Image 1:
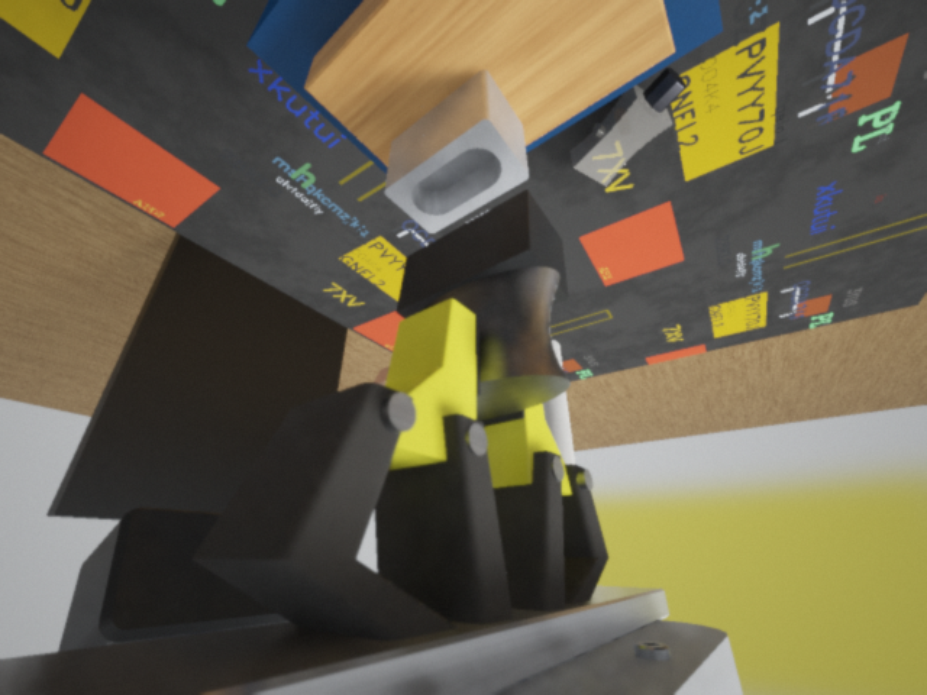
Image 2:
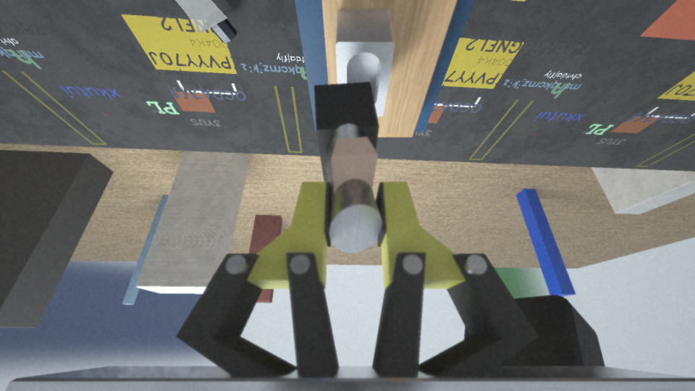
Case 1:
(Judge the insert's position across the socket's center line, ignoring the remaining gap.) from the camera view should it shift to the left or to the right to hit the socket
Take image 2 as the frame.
to the right
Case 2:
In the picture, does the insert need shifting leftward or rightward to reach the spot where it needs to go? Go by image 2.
It needs shifting rightward.
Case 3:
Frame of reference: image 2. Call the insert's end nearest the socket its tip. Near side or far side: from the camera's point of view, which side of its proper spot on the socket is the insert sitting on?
Far side
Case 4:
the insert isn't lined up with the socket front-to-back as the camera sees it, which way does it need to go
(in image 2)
forward, toward the camera
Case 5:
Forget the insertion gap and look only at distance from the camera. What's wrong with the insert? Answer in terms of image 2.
Too far from the camera.
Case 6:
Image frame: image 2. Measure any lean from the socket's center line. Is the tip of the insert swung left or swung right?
It's swung left.
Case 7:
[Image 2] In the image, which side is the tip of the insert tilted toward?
Left
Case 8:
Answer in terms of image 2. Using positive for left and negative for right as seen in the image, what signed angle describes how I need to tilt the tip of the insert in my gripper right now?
-5°
